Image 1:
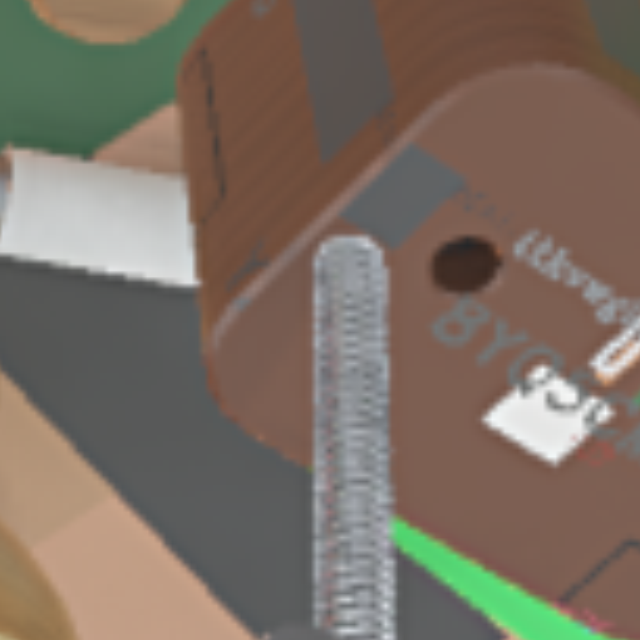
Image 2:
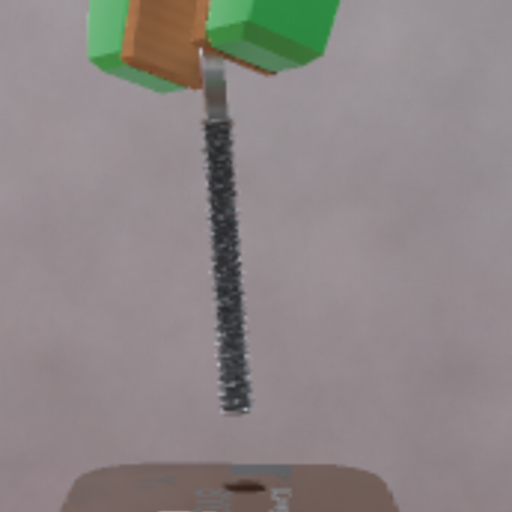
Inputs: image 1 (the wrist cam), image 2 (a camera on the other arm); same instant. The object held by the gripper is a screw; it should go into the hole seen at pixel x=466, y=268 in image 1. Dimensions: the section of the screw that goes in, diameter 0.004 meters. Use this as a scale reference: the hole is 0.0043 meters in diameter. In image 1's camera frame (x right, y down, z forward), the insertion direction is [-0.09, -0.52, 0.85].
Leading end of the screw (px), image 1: (350, 260)
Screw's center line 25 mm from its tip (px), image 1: (354, 575)
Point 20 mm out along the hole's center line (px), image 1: (522, 498)
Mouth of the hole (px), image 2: (245, 486)
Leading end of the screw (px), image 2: (236, 412)
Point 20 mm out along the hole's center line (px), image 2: (246, 288)
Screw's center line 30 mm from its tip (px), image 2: (217, 133)
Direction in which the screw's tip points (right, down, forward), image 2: [0.07, 1.00, 0.01]
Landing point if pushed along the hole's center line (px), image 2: (236, 462)
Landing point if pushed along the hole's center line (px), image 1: (339, 203)
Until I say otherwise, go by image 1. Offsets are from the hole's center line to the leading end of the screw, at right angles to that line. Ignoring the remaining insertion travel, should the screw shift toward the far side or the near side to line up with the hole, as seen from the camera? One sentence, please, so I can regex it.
It should shift toward the far side.
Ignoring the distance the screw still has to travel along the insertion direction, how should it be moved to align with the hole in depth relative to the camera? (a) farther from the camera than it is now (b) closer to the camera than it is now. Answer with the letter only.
a
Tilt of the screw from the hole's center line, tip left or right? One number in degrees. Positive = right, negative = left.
6
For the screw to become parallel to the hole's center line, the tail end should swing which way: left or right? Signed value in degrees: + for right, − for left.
6
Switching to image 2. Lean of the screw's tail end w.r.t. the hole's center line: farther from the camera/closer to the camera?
Farther
